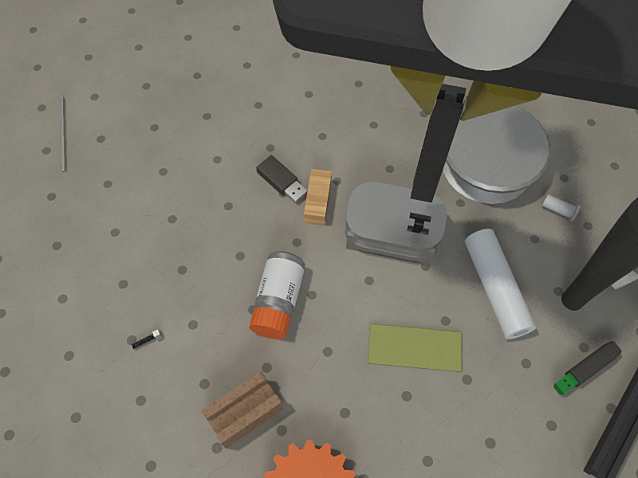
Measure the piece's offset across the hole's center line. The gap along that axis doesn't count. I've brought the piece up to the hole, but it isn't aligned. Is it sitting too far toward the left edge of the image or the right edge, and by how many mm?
The left edge, 3.9 mm
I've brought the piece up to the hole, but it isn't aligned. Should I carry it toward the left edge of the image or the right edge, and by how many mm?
The right edge, 3.9 mm
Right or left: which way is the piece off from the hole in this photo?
It's off to the left.
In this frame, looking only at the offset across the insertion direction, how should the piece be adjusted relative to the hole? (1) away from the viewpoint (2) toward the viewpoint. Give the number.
2
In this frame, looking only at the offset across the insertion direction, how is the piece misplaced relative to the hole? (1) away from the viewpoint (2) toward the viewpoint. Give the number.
1
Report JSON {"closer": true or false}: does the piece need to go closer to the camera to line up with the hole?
{"closer": true}
